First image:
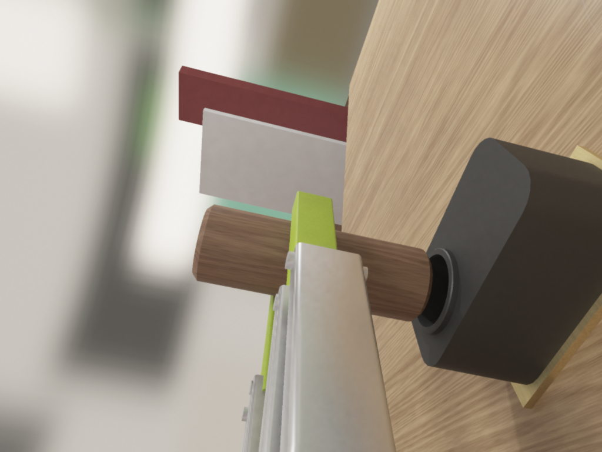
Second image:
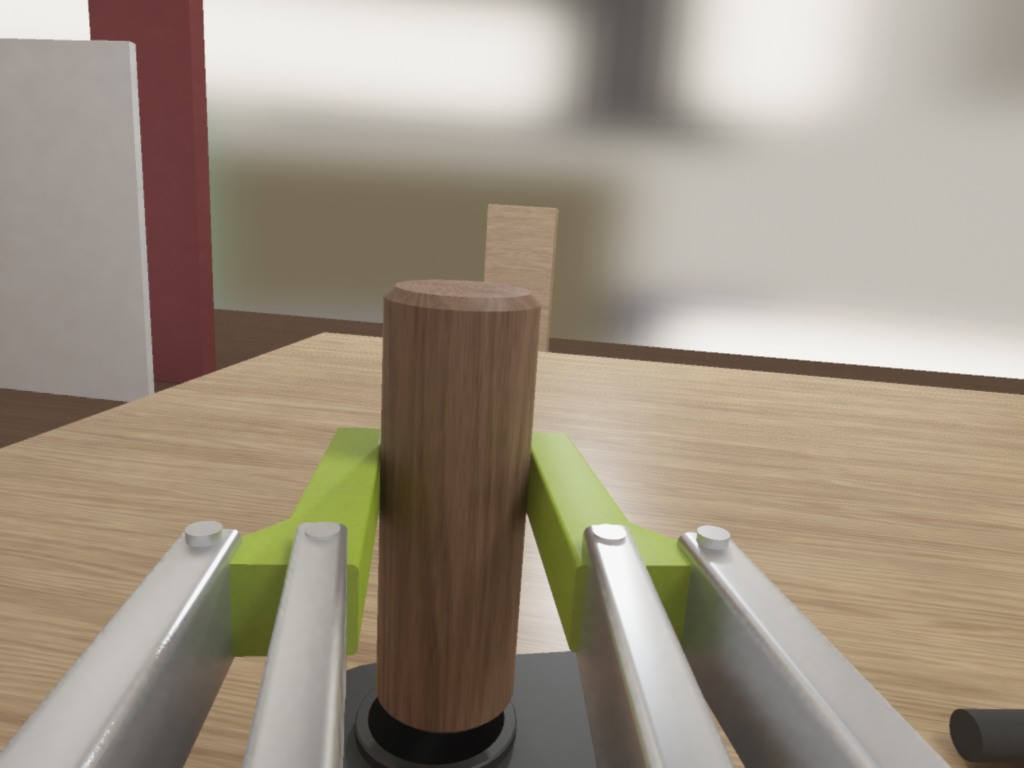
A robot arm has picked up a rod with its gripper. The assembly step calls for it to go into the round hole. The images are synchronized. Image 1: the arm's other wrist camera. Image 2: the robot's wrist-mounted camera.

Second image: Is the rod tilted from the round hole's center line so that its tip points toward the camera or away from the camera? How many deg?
Away, 1°
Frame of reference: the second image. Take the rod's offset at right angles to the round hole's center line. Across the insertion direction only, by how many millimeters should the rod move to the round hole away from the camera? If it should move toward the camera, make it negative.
+0.7 mm
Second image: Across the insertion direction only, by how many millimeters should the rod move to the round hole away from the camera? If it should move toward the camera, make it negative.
+0.7 mm
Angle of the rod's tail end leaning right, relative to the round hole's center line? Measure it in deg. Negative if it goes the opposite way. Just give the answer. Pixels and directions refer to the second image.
0
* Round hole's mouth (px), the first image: (430, 290)
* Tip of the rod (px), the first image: (417, 285)
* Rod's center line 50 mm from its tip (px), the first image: (294, 260)
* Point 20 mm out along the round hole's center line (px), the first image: (382, 279)
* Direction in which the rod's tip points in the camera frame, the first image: [0.97, 0.21, 0.11]
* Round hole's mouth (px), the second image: (436, 714)
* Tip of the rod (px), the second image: (445, 691)
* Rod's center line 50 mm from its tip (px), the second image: (455, 469)
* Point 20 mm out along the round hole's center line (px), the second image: (440, 631)
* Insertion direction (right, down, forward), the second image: [-0.06, 0.97, 0.23]
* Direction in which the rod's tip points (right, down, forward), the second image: [-0.06, 0.97, 0.24]
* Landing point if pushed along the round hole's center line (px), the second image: (444, 717)
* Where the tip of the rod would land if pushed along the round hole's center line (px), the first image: (432, 288)
